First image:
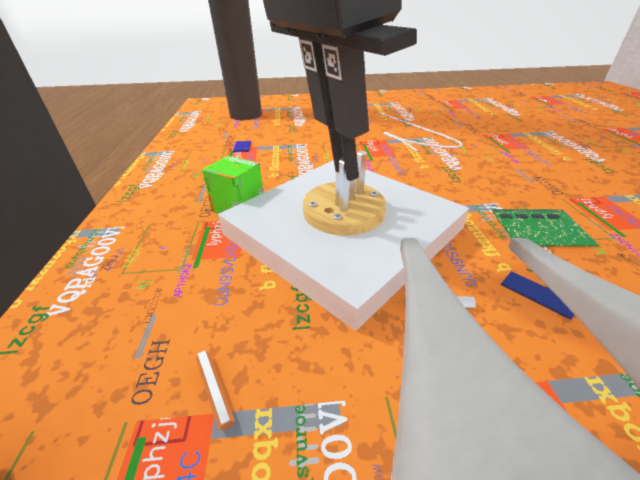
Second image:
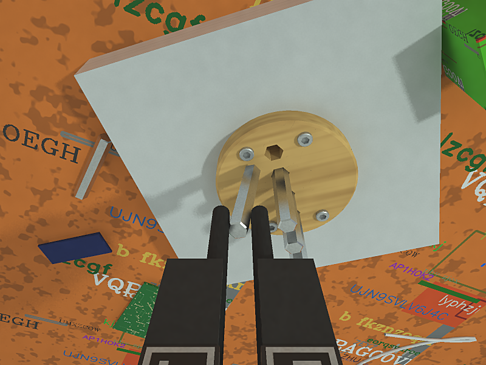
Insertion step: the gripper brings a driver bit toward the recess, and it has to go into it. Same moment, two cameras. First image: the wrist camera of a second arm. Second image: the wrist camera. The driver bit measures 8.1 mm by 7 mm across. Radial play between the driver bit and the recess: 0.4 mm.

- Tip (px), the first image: (344, 209)
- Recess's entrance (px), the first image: (329, 210)
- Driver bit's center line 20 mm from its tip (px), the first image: (344, 189)
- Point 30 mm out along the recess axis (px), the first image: (329, 175)
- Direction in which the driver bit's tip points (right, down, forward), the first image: [0.05, 0.67, 0.74]
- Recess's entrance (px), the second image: (273, 152)
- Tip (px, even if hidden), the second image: (252, 171)
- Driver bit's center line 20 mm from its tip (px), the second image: (246, 194)
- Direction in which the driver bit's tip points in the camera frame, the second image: [0.14, -0.49, 0.86]
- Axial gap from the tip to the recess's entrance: 4 mm
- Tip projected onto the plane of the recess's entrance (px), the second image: (252, 167)
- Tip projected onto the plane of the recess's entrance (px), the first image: (344, 213)

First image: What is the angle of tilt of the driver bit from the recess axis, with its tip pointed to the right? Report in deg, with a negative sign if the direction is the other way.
1

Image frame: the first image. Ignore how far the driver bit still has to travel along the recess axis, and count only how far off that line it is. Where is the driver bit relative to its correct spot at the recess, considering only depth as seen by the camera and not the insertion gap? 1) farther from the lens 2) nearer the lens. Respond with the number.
2

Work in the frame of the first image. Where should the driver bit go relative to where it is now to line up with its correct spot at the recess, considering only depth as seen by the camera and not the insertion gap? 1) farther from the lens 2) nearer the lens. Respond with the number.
1

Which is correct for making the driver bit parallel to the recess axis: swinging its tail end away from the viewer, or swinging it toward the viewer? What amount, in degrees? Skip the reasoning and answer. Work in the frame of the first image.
Away, 10 deg

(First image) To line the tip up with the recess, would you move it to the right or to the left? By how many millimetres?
Left, 12 mm

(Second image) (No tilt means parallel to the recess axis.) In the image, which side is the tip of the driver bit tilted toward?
Right

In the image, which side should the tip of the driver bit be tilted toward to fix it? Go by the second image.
Left

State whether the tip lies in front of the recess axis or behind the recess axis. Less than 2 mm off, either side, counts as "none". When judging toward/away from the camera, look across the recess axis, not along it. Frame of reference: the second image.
Behind

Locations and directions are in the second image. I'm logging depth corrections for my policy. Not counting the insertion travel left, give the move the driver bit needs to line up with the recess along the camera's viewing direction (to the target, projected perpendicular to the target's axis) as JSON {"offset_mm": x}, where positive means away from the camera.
{"offset_mm": -7}
